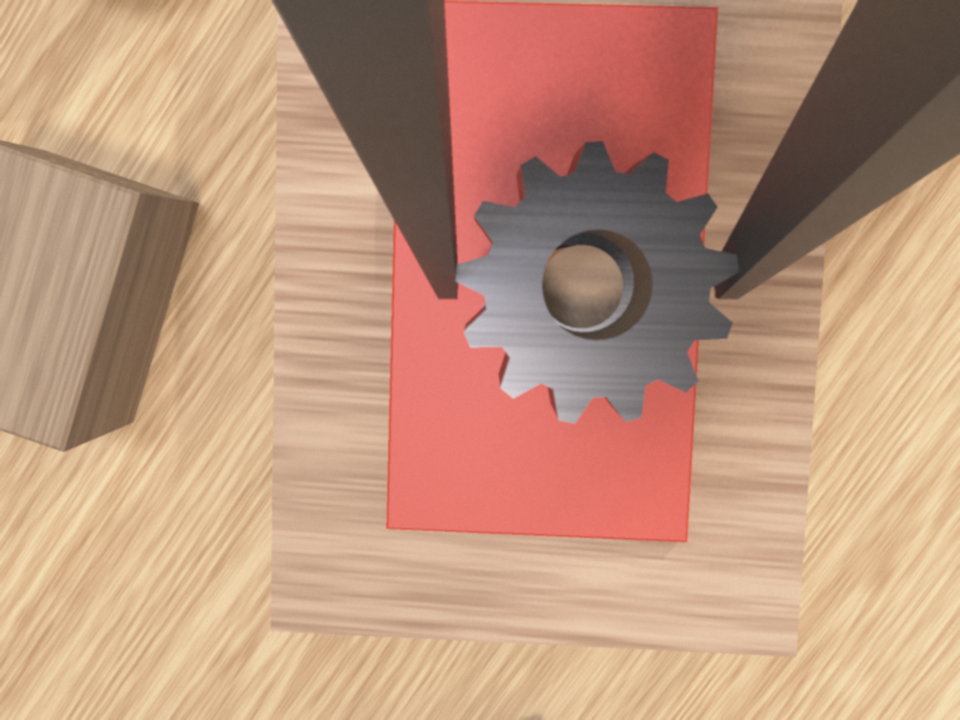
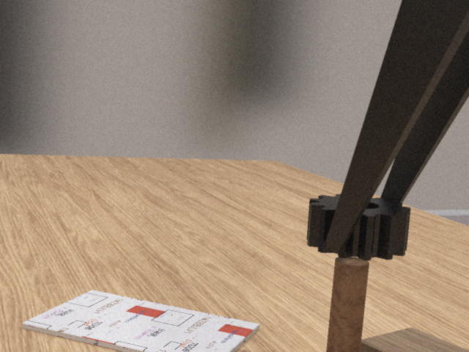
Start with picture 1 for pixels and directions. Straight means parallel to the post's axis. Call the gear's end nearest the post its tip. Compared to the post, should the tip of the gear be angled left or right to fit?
Right.
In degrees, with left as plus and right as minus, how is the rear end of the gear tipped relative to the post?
-2°
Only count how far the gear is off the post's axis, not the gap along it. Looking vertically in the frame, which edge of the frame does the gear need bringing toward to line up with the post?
The bottom edge
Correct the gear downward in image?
Yes
